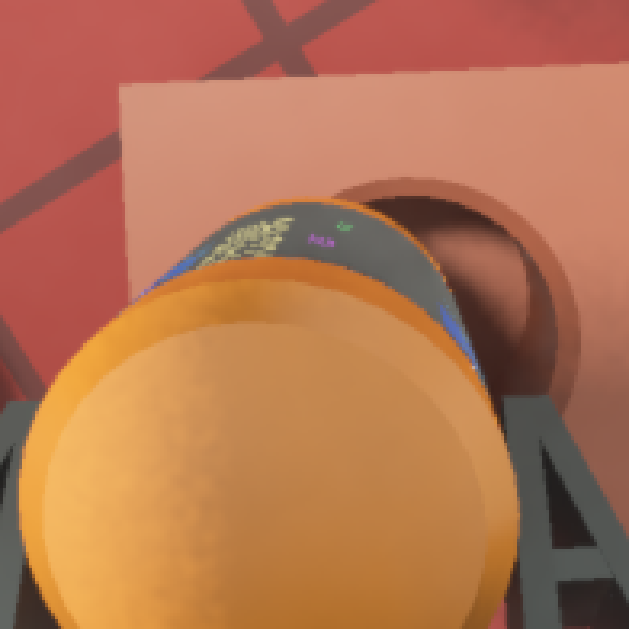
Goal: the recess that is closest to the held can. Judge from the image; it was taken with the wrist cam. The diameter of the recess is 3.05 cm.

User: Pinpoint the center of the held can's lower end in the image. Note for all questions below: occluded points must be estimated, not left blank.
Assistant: [313, 338]
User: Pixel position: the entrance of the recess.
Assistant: [410, 348]
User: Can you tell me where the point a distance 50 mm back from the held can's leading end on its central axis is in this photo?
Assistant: [265, 520]
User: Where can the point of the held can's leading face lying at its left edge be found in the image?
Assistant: [189, 336]
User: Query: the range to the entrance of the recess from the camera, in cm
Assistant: 11.7 cm
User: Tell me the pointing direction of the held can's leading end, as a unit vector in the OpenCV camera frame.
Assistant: [0.00, 0.01, 1.00]
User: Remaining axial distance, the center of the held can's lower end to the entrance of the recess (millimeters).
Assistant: Can't tell exactly from nearly end-on: roughly 0 to 5 mm. A side view would settle it.
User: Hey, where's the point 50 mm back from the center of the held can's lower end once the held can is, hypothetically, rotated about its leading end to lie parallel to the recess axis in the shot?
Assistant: [265, 520]
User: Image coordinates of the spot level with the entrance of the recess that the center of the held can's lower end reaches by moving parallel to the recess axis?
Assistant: [313, 336]
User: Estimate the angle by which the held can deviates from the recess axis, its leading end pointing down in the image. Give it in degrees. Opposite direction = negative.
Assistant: 0
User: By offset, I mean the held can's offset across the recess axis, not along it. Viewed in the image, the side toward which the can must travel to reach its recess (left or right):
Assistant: Right
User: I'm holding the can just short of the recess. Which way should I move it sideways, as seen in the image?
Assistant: Right.
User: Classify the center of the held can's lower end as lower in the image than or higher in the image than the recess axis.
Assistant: Higher
